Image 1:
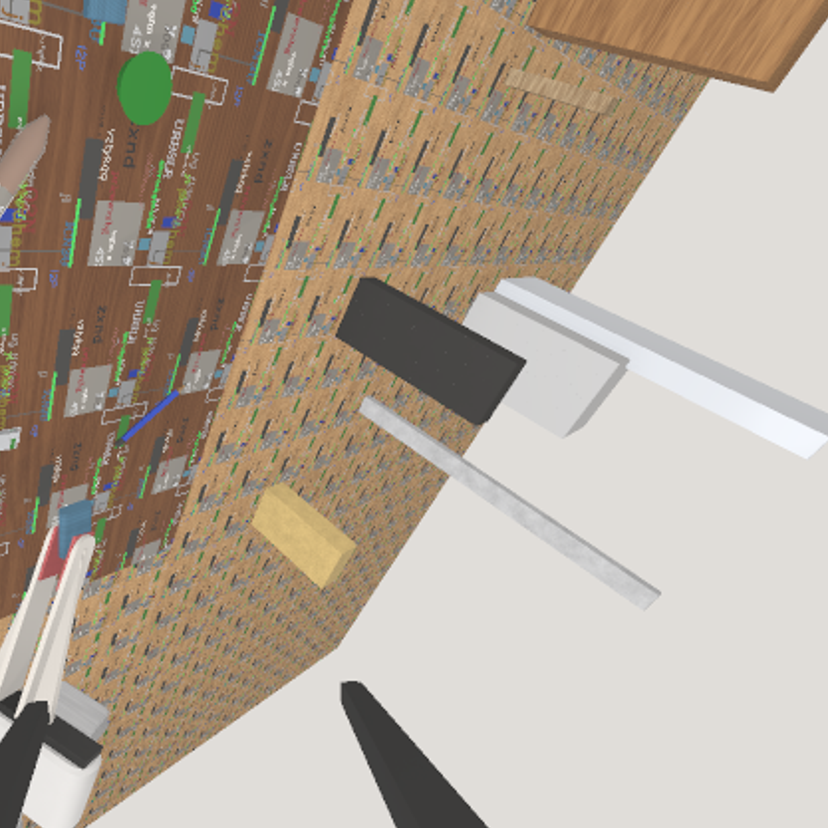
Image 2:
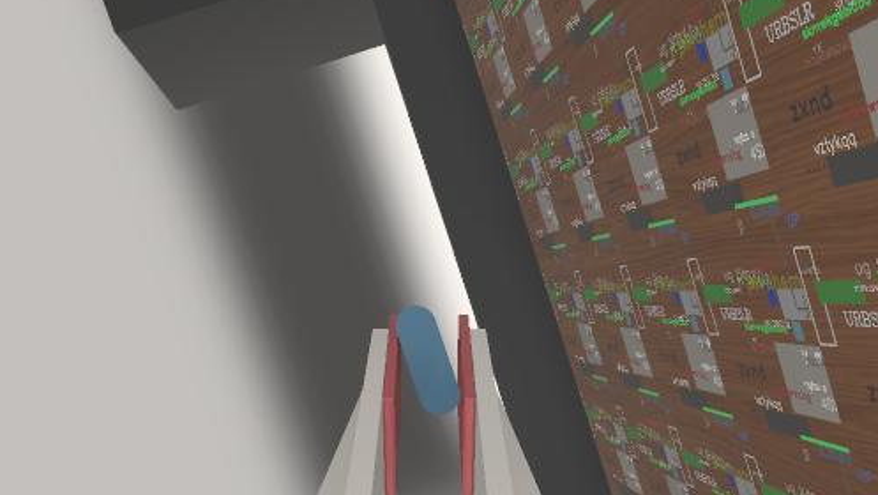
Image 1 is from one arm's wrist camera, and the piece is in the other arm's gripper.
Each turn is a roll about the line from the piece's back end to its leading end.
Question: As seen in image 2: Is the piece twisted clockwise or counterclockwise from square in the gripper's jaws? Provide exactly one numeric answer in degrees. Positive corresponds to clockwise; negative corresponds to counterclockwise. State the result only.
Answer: -19
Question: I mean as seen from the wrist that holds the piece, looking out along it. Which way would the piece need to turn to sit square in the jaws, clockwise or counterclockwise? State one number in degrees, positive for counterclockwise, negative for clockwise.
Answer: -19
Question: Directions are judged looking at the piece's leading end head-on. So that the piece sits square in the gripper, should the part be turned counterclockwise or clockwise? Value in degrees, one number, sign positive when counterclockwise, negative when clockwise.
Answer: +19
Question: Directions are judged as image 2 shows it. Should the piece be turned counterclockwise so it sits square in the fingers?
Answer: no
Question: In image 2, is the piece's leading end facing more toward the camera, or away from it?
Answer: away
